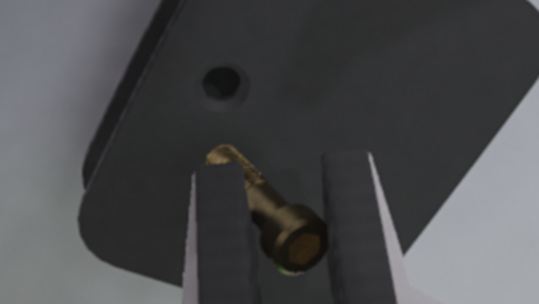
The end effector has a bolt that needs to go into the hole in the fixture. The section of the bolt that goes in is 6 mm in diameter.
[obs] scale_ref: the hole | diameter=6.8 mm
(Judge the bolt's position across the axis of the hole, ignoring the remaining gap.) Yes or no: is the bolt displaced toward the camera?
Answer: No

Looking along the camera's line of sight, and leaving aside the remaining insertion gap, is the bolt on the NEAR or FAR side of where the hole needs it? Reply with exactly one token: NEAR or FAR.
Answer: FAR

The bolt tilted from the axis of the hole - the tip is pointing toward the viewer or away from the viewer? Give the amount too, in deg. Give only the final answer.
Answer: 0°

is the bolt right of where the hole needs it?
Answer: no
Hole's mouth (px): (222, 87)
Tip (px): (221, 159)
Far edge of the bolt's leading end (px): (224, 174)
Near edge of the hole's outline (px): (219, 69)
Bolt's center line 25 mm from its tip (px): (293, 237)
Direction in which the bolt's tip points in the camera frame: [-0.50, -0.51, 0.70]
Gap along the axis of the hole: 8.6 mm
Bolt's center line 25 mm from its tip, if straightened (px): (239, 255)
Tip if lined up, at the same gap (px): (227, 111)
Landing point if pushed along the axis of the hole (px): (216, 133)
